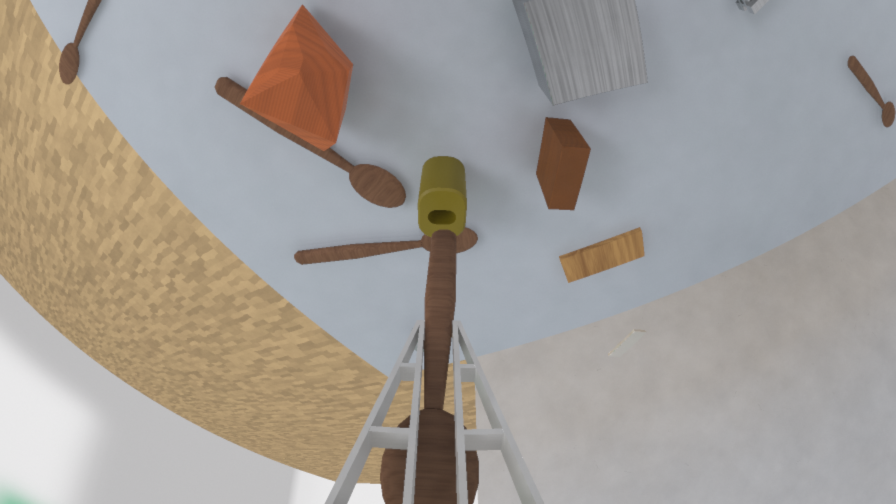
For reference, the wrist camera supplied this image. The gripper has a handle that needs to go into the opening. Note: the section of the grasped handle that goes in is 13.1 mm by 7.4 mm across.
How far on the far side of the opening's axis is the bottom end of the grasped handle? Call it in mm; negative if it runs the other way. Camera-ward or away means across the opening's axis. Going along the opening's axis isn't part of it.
0.8

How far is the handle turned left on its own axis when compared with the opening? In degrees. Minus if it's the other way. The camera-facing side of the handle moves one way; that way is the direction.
0.0

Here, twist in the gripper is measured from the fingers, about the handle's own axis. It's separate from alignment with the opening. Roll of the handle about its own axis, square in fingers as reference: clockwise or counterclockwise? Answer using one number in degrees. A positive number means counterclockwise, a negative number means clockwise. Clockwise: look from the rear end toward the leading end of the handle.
-0.2

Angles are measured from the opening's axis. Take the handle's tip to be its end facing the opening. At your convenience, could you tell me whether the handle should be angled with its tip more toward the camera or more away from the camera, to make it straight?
Toward

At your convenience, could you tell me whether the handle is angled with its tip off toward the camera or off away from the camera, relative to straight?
Away

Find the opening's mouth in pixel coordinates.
(441, 217)

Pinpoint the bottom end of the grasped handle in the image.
(444, 232)

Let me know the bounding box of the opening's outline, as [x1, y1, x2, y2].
[427, 209, 456, 224]

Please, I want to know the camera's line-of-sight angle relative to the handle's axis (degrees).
31.5 deg

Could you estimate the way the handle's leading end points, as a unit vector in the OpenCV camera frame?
[0.03, -0.55, 0.83]

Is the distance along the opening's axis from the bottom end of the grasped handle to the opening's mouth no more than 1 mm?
No

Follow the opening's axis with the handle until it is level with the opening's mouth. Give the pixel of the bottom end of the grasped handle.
(444, 218)
